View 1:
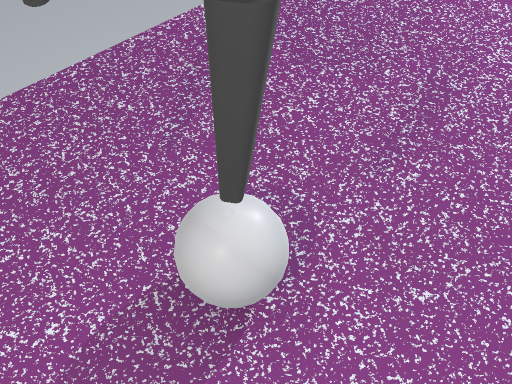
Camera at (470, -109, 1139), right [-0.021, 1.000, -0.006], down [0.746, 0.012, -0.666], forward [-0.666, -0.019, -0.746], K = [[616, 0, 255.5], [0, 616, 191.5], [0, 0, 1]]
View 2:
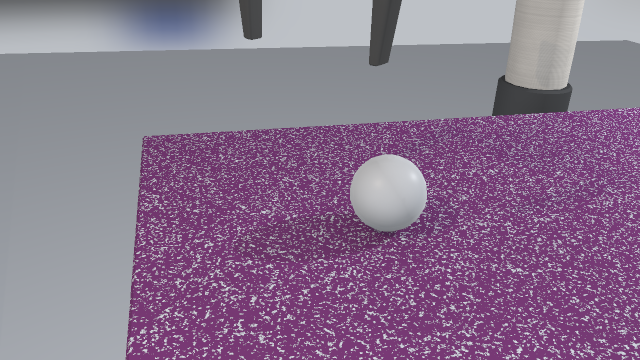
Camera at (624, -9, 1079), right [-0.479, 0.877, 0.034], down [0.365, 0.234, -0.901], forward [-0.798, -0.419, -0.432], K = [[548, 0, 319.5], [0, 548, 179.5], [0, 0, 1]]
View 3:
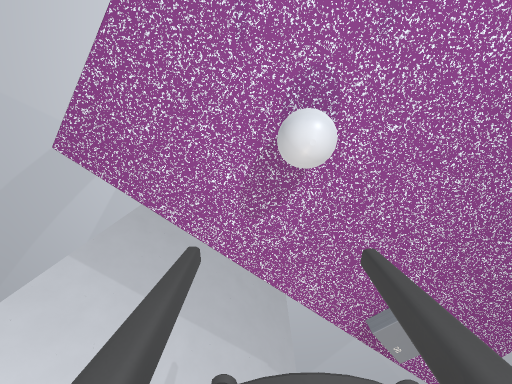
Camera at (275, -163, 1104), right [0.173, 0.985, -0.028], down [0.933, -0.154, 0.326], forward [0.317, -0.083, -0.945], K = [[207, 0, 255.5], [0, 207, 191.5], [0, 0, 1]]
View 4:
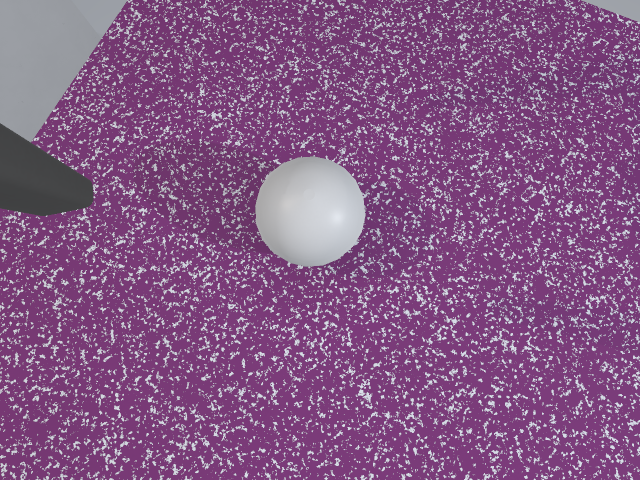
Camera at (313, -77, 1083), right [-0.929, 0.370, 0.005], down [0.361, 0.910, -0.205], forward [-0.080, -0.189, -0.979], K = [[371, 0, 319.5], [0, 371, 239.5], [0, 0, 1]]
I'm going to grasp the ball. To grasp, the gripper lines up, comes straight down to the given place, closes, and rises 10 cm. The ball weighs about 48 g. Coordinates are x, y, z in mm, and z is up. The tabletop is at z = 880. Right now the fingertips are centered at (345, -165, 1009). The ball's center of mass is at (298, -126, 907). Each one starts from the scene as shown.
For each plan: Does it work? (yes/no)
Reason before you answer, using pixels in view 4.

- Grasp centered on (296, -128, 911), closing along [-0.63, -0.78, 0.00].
Open fingertips: (284, 291) and (338, 125)
Their height above the table: 31 mm
Way in: clear.
The fingers overlap it by 22 mm from their tips.
Width at the pads: 51 mm
Once gripped, the pads press on it about 10° from head-on.
Weight: about 48 g
Center of mass: (310, 212), 0 mm horizontally from the middle of where it's gripped
The pads can hold that.
Answer: yes

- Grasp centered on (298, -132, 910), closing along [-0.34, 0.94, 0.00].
Open fingertips: (249, 136) and (367, 264)
Their height above the table: 30 mm
Way in: clear.
The fingers overlap it by 23 mm from their tips.
Width at the pads: 51 mm
Once gripped, the pads press on it about 10° from head-on.
Weight: about 48 g
Center of mass: (310, 212), 2 mm horizontally from the middle of where it's gripped
The pads can hold that.
Answer: yes

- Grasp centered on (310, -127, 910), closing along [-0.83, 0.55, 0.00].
Open fingertips: (199, 198) and (375, 233)
Their height above the table: 30 mm
Way in: clear.
The fingers overlap it by 24 mm from their tips.
Width at the pads: 52 mm
Once gripped, the pads press on it about 10° from head-on.
Weight: about 48 g
Center of mass: (310, 212), 5 mm horizontally from the middle of where it's gripped
The pads can hold that.
Answer: yes

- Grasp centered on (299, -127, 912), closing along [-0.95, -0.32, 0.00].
Open fingertips: (236, 265) and (375, 153)
Their height above the table: 32 mm
Way in: clear.
The fingers overlap it by 22 mm from their tips.
Width at the pads: 51 mm
Once gripped, the pads press on it about 10° from head-on.
Weight: about 48 g
Center of mass: (310, 212), 2 mm horizontally from the middle of where it's gripped
The pads can hold that.
Answer: yes
